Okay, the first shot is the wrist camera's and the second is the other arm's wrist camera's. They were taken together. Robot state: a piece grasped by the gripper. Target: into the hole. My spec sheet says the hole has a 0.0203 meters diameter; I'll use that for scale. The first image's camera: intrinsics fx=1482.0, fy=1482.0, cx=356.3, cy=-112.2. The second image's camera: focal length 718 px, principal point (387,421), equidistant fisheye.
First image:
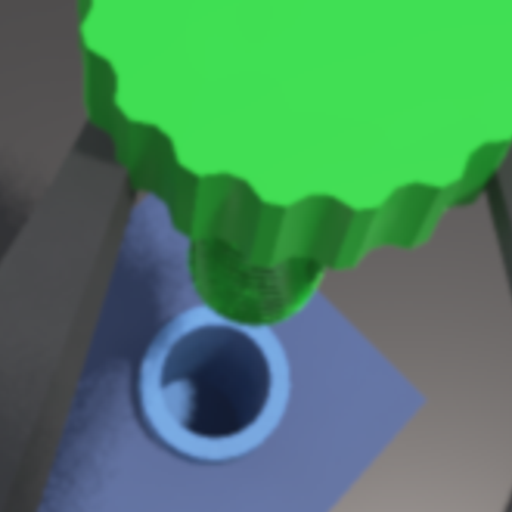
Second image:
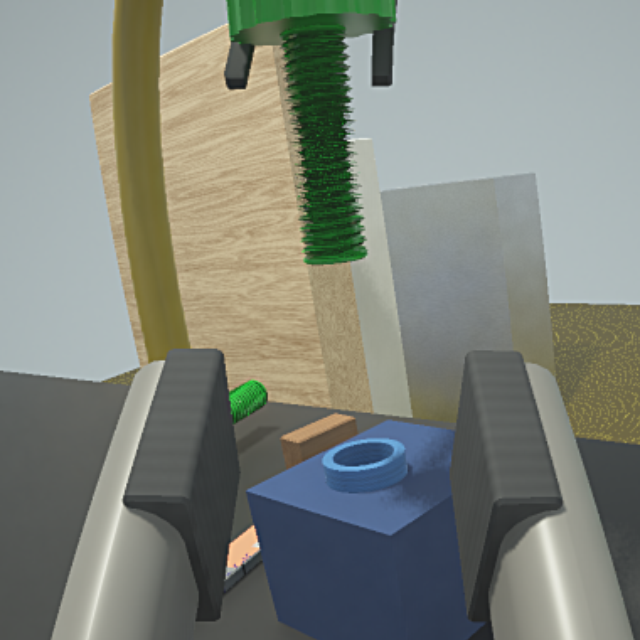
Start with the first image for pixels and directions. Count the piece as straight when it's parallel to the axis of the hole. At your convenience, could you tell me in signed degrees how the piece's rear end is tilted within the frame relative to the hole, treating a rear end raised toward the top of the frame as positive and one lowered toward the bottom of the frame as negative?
+3°
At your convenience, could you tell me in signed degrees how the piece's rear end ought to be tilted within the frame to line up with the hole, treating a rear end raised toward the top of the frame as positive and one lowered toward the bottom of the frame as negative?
-3°
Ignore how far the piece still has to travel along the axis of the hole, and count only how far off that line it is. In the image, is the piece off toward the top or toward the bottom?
Top
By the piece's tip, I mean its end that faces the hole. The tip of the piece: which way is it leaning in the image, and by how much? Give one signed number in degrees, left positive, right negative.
-3°
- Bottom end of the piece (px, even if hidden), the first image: (254,262)
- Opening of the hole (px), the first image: (216,380)
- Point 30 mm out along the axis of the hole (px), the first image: (236,341)
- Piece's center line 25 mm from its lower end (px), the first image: (269,200)
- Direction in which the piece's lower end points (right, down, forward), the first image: [-0.14, 0.54, 0.83]
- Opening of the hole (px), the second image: (363,453)
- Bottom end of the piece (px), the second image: (335,259)
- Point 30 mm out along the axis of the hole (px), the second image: (348,364)
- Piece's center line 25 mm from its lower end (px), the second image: (327,175)
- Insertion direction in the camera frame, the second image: [0.14, 0.94, 0.32]
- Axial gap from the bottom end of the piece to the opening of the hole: 63 mm
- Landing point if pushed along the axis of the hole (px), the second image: (367,457)
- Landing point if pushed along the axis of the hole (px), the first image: (208,360)
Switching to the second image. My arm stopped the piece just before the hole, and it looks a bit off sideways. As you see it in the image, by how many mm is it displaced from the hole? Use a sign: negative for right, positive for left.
-1 mm
